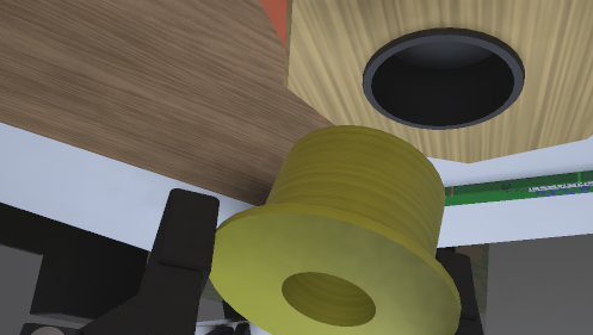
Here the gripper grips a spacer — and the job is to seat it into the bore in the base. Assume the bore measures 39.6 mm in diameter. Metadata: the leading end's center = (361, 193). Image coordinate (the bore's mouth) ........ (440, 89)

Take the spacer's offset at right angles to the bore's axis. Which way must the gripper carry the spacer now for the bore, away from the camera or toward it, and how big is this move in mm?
Away from the camera, 21.3 mm.

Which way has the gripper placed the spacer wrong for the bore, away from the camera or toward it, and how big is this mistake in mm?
Toward the camera, 21.3 mm.

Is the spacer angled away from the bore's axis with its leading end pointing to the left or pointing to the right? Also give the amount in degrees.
Right, 7°

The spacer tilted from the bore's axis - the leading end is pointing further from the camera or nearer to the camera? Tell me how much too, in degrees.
Further, 21°
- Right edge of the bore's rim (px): (512, 92)
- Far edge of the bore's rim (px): (433, 126)
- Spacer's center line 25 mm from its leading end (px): (334, 281)
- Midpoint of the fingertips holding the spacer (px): (323, 243)
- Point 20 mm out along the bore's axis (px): (436, 153)
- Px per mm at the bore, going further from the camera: 2.1
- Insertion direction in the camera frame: [0.10, -0.97, 0.21]
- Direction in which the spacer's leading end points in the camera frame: [0.25, -0.81, 0.52]
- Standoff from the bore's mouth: 41.9 mm
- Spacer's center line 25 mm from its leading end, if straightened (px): (351, 299)
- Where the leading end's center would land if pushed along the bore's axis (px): (377, 34)
